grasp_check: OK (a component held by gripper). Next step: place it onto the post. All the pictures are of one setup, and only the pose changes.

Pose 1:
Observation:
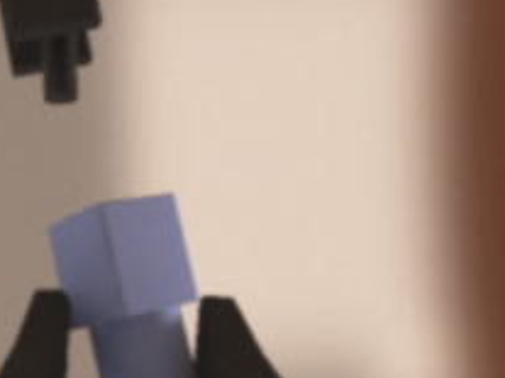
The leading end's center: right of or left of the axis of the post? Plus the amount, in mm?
right, 7 mm

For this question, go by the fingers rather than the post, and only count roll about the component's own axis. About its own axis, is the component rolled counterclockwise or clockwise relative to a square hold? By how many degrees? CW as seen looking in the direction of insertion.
clockwise, 29°

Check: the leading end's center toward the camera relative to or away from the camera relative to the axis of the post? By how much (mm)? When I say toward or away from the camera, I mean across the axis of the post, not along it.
toward, 1 mm

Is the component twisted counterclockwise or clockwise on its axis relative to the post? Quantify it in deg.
clockwise, 26°

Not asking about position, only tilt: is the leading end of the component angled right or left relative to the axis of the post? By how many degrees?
left, 11°
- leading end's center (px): (109, 209)
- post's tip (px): (60, 98)
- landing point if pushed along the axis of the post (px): (105, 95)
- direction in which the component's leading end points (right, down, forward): [-0.22, -0.97, 0.11]

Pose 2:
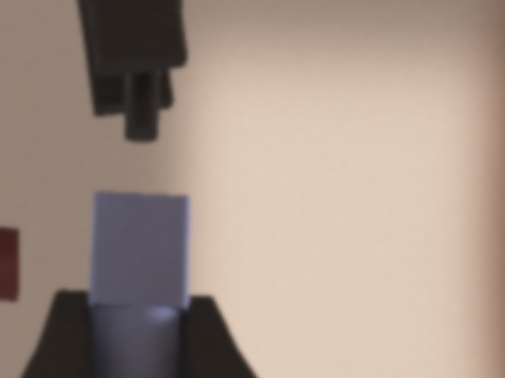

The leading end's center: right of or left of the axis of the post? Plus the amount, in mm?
0 mm

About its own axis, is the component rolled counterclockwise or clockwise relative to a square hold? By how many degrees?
0°

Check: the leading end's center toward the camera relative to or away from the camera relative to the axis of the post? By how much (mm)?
0 mm

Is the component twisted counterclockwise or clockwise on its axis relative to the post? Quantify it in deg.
0°

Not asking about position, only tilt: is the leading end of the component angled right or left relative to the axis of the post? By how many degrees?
0°
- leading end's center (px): (139, 205)
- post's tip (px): (141, 135)
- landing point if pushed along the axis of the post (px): (141, 135)
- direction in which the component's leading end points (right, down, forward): [0.03, -0.98, 0.21]

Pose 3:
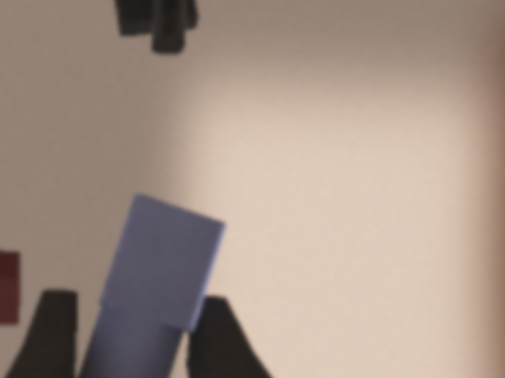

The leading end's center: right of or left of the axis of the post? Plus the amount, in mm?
right, 2 mm

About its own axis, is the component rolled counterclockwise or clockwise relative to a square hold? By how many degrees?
counterclockwise, 1°

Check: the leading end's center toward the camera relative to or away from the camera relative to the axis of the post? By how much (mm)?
0 mm

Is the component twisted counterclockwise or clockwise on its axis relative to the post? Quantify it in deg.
0°

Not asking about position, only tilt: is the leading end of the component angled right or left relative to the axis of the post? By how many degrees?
right, 17°
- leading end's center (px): (177, 213)
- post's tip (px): (168, 45)
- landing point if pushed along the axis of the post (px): (180, 44)
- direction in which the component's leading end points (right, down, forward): [0.32, -0.94, 0.11]
